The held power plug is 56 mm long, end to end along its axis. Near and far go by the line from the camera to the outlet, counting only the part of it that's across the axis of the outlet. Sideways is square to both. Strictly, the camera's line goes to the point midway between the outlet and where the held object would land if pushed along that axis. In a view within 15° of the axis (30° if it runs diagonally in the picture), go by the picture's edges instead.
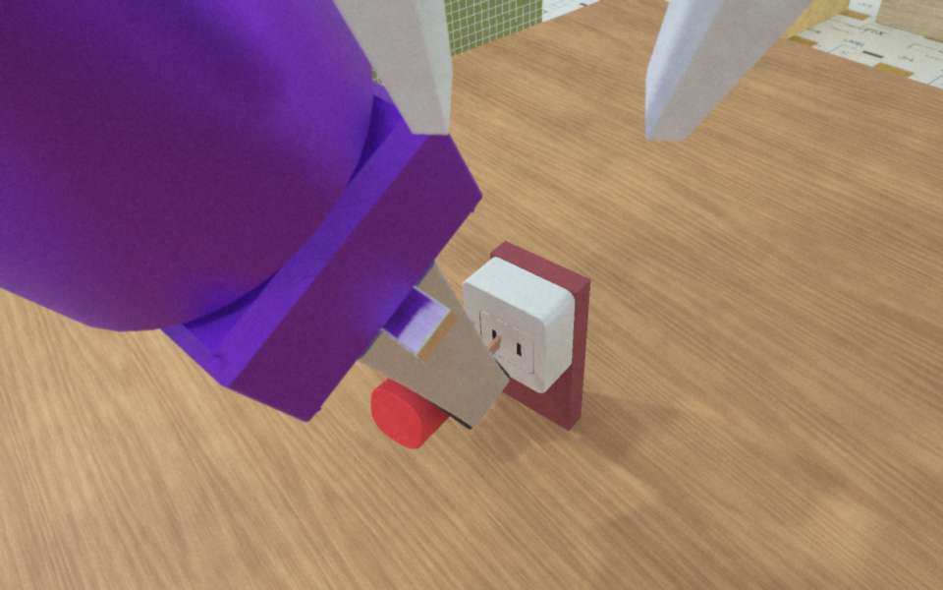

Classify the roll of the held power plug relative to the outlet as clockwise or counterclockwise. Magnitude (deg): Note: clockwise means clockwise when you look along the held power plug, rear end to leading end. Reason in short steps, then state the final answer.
Across its leading end, its midline runs from [471, 325] to [501, 341]
Matched to the outlet, that would run from [471, 327] to [501, 340]
So it's rolled about 6° clockwise
So: clockwise, 6 degrees

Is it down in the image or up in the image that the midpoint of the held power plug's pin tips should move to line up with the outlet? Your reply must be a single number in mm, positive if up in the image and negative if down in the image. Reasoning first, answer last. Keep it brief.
Leading end at [486, 333], outlet at [506, 342]
Gap along the axis ≈ 7.7 mm
Pushed straight in, it lands at [498, 322]
Its miss has a component of 20.4 px up in the image
Scale that way ≈ 2.48 px/mm
Offset = 20.4 / 2.48 = 8.2 mm
So: -8.2

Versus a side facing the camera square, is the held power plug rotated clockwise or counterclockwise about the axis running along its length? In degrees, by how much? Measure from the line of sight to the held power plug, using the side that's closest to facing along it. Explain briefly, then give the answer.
Across its leading end, its midline runs from [471, 325] to [501, 341]
Square to the camera, that would run from [473, 320] to [498, 346]
So it's rolled about 27° counterclockwise
So: counterclockwise, 27 degrees

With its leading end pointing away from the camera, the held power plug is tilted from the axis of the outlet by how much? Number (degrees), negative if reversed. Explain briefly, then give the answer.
If it were straight, the held power plug would be seen about 58° from end-on
It's seen about 50° from end-on
Its rear end leans 58 - 50 = 8° toward the camera, so its leading end points away from the camera
So: 8

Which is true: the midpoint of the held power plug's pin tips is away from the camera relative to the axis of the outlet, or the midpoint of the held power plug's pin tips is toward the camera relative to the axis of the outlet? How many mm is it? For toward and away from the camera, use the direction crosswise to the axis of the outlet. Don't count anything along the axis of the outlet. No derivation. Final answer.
toward, 5.6 mm

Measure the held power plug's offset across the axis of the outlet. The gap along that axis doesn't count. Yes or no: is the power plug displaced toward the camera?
Yes

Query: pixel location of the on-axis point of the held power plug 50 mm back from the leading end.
[406, 409]

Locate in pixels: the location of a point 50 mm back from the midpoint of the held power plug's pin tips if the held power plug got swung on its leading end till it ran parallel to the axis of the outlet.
[398, 413]
